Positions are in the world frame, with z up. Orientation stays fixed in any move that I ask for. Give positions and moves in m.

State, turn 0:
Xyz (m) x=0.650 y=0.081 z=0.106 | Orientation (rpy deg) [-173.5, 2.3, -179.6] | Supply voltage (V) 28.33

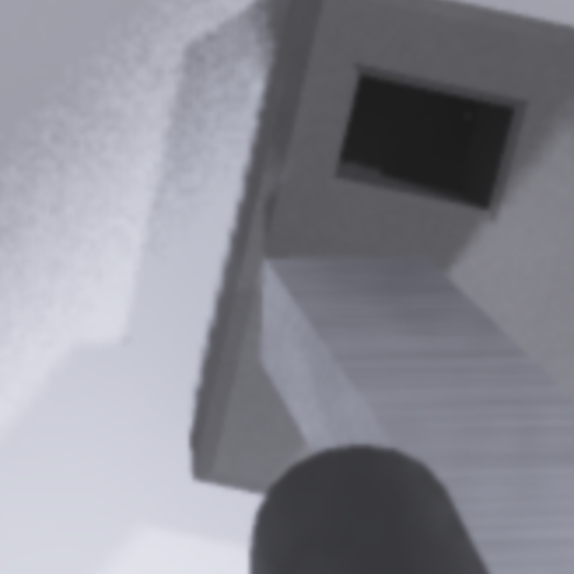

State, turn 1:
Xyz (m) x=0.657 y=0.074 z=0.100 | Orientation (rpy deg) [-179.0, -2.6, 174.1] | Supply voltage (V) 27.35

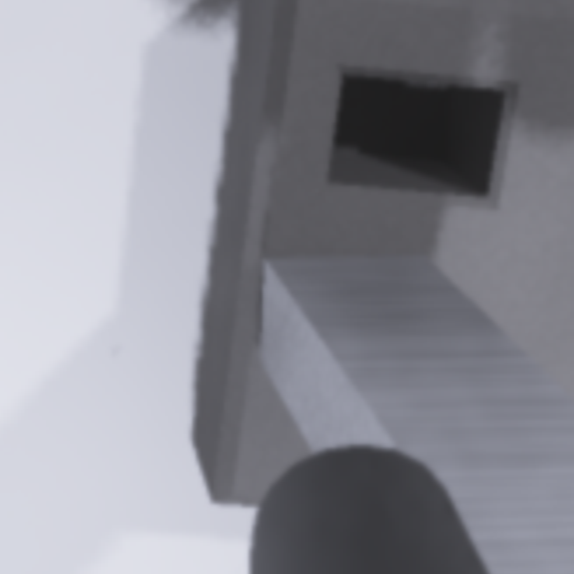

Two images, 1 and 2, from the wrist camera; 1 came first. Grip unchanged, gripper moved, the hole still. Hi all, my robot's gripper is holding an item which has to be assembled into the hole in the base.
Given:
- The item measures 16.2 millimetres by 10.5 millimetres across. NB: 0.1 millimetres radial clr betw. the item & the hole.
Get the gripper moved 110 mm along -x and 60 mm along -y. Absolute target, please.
x=0.547 y=0.014 z=0.100
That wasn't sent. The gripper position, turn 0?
x=0.650 y=0.081 z=0.106
